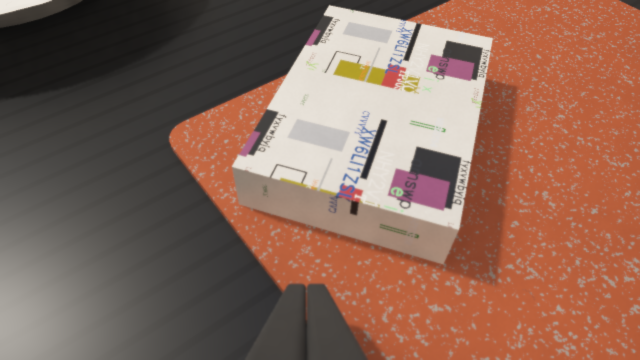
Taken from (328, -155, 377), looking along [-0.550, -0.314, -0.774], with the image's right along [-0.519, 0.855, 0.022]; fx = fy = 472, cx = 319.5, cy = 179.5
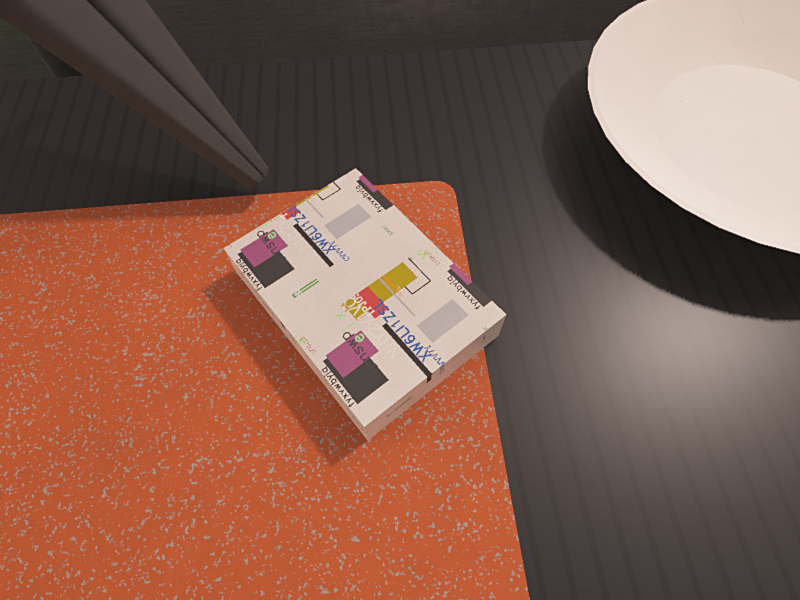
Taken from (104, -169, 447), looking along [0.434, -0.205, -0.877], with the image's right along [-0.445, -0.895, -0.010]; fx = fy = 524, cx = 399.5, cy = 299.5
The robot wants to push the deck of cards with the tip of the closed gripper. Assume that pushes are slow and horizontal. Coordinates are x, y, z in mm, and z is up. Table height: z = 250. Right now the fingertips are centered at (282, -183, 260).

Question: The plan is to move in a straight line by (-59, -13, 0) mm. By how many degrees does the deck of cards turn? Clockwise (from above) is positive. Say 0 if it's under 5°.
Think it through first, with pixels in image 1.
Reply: The push goes from (306, 302) to (365, 145).
In image 1, it goes mostly up.
The center of mass is at (377, 113).
The push's line passes through the center of mass.
Pushing up, through the center of mass, slides it with almost no turn.
Answer: 0
